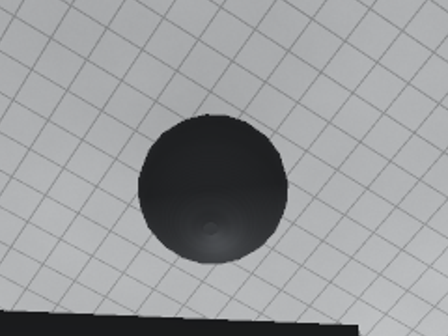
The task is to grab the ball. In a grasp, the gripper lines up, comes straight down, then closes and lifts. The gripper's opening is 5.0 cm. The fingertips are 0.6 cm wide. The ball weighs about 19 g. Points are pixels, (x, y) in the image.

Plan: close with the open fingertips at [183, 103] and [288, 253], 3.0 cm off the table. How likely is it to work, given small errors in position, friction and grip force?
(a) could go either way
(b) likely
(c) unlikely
a
